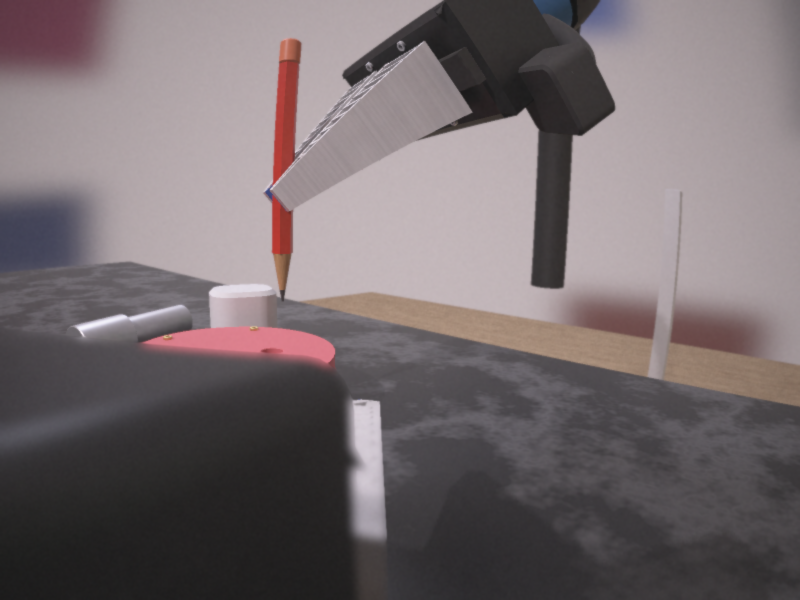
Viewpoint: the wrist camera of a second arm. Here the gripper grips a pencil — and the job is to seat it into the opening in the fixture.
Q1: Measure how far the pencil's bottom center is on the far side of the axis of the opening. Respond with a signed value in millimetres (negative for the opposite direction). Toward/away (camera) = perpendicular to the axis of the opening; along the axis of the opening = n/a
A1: -7.1

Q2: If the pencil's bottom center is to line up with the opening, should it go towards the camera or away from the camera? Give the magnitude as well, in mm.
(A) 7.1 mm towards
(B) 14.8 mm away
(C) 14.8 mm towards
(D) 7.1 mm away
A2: D
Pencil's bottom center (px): [282, 301]
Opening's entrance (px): [272, 350]
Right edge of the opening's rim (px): [283, 350]
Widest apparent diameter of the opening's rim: 22 px
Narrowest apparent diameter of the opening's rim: 6 px
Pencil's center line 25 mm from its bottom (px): [282, 244]
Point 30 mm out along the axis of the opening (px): [270, 286]
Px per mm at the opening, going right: 2.1
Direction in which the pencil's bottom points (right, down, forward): [-0.03, 0.99, 0.16]
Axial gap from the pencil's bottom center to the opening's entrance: 24.4 mm
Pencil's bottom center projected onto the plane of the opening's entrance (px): [284, 354]
